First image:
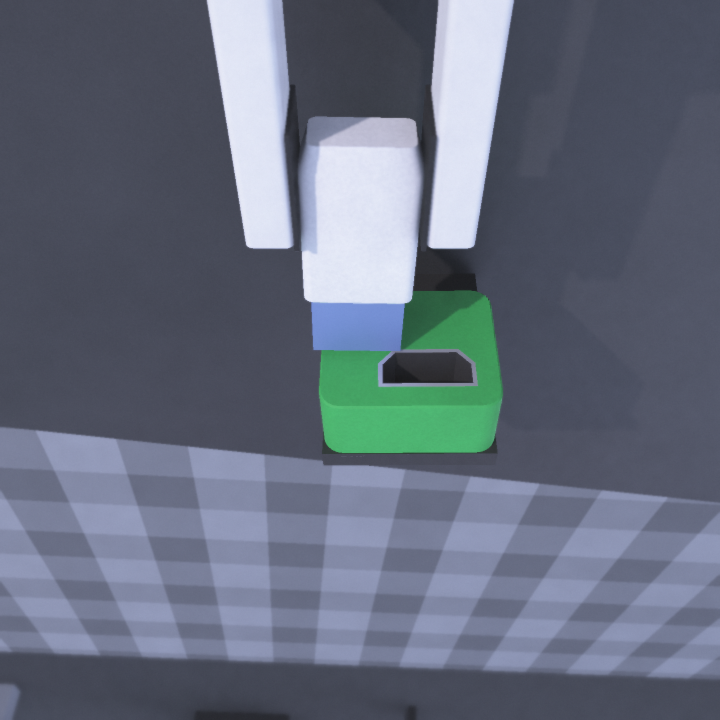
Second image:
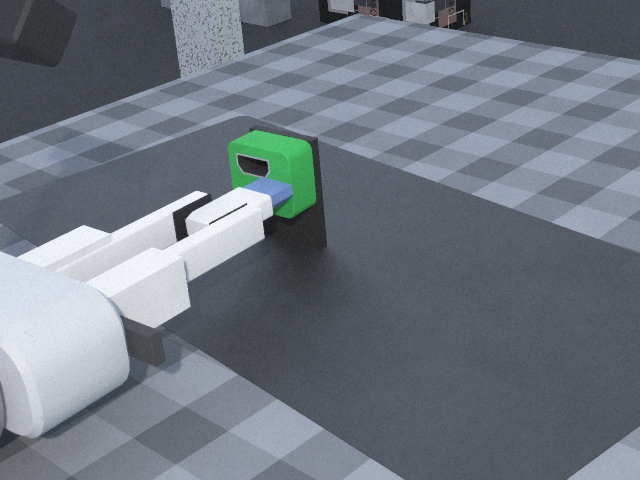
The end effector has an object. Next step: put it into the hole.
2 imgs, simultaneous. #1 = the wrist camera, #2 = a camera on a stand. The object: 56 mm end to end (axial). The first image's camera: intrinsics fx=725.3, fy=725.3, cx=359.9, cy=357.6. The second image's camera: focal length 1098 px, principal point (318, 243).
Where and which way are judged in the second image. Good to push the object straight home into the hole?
Not yet. Swing the object's tail end 3° towards the camera, pivoting on its tip. Shift the object 16 mm up in the image and 9 mm away from the camera. Then guide it straight in.
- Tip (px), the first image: (356, 337)
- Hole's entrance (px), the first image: (426, 367)
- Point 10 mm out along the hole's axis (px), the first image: (428, 339)
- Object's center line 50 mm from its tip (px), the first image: (361, 159)
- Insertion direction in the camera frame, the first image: [0.03, 0.64, 0.77]
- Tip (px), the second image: (278, 188)
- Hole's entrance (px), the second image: (253, 166)
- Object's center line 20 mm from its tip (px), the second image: (251, 203)
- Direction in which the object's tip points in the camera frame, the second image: [0.65, -0.40, 0.65]
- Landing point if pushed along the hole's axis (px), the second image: (279, 188)
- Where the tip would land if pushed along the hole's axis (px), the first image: (356, 339)
